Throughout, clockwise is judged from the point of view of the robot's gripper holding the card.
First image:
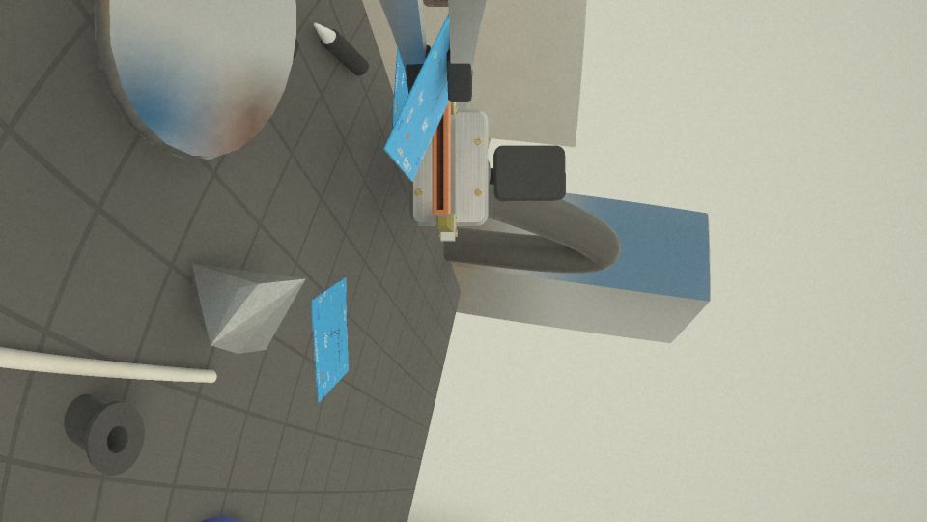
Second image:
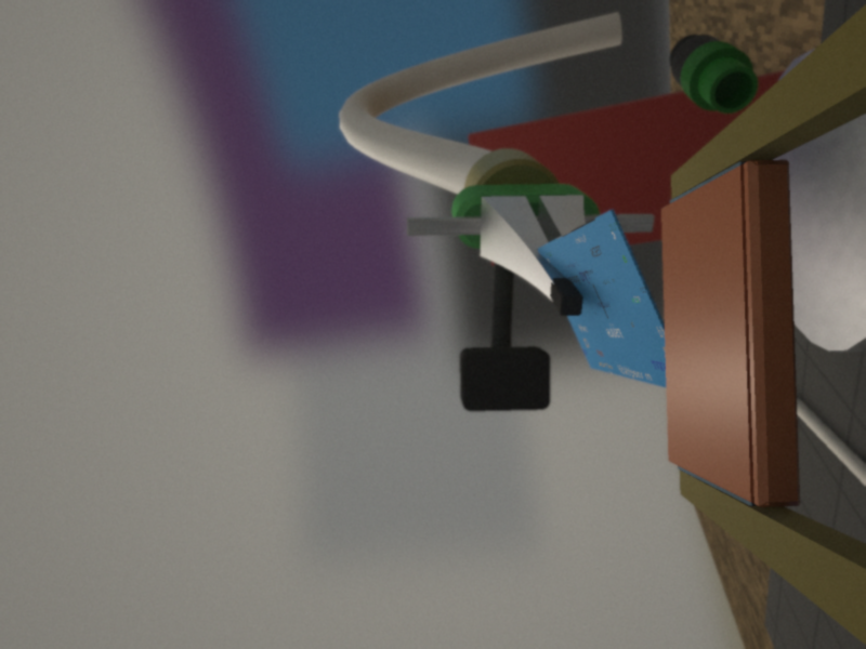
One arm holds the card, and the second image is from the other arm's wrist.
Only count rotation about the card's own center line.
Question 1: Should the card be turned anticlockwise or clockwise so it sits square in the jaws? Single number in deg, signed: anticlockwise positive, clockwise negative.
+23.6

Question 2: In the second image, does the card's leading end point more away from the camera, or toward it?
Toward
